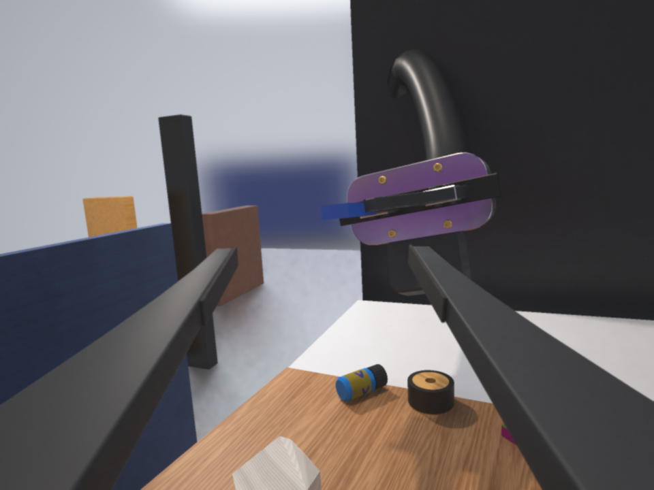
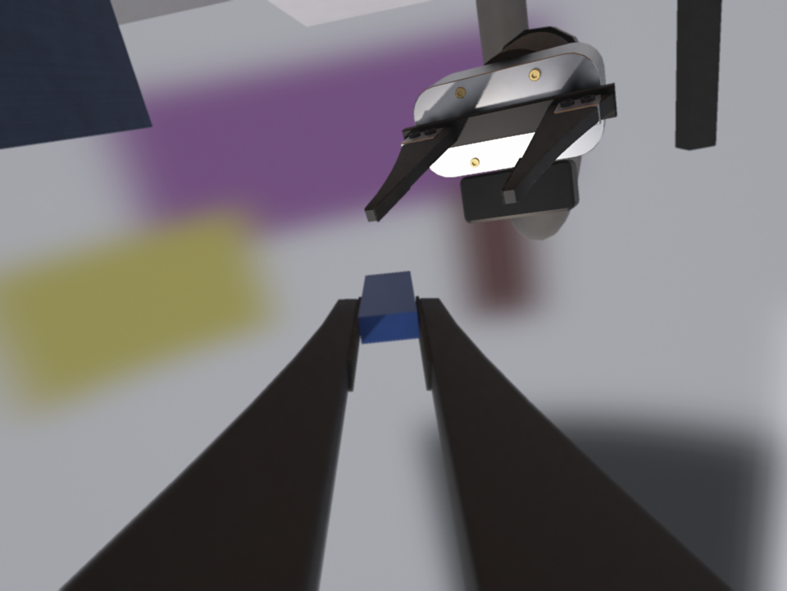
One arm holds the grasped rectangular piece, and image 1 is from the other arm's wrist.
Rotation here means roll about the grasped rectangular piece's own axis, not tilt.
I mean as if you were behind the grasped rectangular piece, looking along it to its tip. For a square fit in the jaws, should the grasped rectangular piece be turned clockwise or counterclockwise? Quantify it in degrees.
clockwise, 6°
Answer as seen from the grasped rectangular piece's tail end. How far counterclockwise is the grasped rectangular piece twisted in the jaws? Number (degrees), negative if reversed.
+6
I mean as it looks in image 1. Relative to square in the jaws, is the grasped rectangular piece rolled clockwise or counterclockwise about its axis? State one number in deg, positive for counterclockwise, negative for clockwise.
-6
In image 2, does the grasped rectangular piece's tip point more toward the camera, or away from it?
away
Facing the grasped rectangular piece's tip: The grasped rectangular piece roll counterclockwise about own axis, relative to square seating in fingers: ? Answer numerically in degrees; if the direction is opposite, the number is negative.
-6
